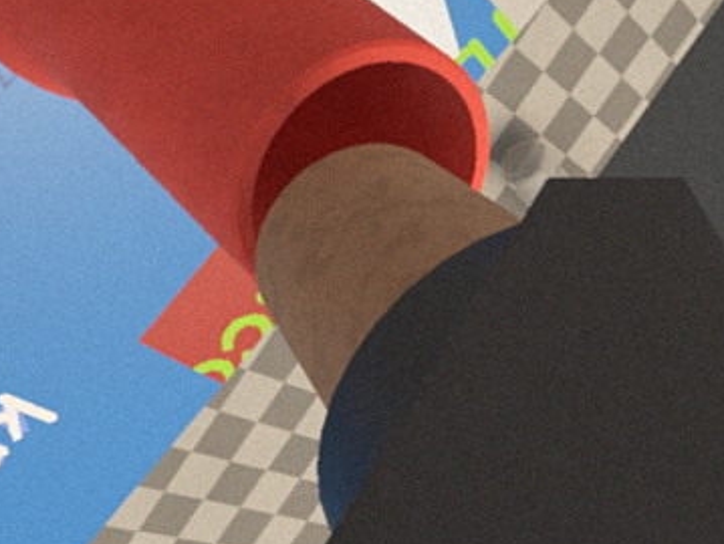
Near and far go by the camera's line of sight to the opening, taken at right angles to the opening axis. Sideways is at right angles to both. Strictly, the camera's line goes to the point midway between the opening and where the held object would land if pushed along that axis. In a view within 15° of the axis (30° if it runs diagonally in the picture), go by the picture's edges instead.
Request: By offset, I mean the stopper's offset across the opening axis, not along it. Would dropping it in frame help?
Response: No

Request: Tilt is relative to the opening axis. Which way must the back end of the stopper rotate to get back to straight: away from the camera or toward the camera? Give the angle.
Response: Away from the camera, 8°

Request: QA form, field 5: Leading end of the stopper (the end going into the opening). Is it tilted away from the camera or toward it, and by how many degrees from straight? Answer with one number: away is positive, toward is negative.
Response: 8°

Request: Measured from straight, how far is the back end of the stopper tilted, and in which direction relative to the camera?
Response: 8°, toward the camera
